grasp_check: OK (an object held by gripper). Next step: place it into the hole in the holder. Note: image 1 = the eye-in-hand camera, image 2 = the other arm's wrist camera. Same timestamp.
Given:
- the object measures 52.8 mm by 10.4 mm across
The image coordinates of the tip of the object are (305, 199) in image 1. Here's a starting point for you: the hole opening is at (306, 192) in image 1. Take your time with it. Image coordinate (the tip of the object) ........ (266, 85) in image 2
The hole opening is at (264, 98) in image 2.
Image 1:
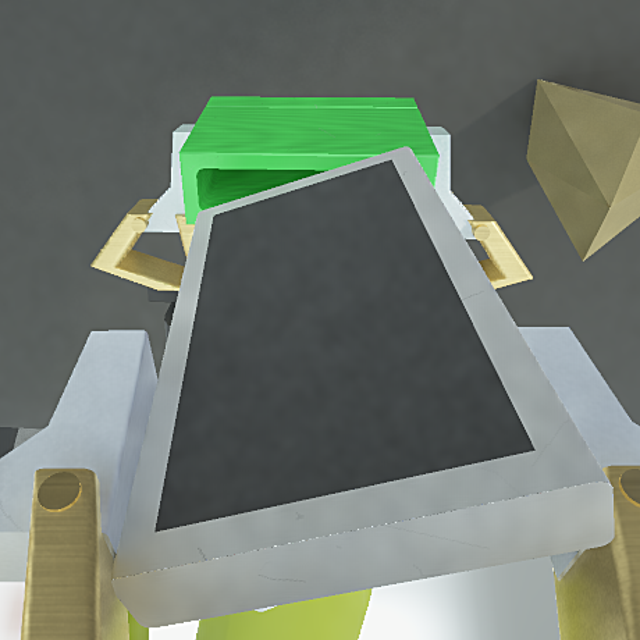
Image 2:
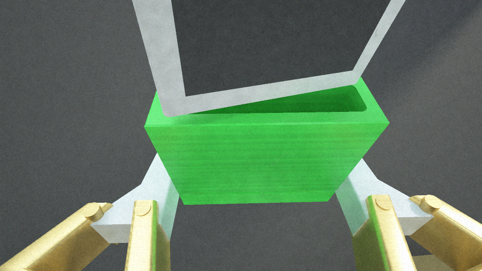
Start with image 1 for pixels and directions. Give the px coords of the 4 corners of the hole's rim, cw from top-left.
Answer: (195, 168), (421, 171), (415, 216), (199, 211)
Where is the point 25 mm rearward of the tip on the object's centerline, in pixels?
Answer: (311, 248)
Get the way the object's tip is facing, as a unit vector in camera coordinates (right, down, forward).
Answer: [0.01, -0.55, 0.84]
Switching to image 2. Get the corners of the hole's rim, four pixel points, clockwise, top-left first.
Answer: (170, 86), (353, 83), (369, 111), (162, 114)
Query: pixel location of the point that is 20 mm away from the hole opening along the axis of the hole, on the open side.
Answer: (273, 23)
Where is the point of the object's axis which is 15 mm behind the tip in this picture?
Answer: (278, 27)
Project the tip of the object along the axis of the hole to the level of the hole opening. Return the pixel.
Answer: (264, 98)
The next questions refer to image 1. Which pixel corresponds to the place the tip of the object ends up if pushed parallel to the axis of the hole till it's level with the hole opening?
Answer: (306, 192)
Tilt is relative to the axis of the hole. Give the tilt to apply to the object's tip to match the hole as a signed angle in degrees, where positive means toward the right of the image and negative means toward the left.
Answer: +4.3°
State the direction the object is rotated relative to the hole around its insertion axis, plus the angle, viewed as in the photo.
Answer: counterclockwise, 17.8°
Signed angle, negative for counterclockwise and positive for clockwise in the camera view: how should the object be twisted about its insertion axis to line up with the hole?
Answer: 17.8°
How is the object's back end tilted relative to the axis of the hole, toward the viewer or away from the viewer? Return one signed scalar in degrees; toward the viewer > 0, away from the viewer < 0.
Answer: 0.7
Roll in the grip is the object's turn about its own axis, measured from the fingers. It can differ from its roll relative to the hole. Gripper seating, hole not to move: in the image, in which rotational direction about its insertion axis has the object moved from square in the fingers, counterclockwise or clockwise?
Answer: Counterclockwise
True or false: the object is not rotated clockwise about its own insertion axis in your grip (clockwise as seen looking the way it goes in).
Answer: True
